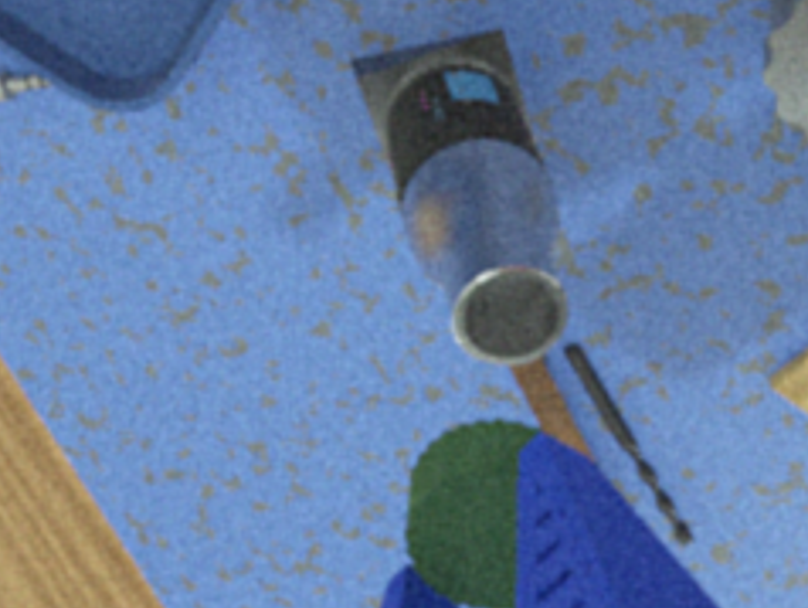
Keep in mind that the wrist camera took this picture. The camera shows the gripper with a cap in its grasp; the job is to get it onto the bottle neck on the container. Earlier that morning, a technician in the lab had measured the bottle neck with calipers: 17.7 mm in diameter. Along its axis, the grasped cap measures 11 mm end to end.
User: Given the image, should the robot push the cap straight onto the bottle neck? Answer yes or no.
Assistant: No. Tilt the cap's rear end 8.1° right and 4.5° away from the camera, pivoting on its leading end. Move the cap 8 mm right and 9 mm towards the camera. Then push it straight on.
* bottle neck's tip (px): [511, 318]
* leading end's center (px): [496, 490]
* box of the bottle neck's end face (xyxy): [453, 268, 570, 367]
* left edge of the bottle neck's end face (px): [454, 333]
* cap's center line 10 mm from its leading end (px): [496, 538]
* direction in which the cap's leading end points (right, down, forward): [0.12, -0.47, 0.87]
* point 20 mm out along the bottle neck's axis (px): [536, 398]
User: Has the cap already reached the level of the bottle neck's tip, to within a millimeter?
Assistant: no
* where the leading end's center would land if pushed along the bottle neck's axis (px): [470, 379]
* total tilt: 9.2°
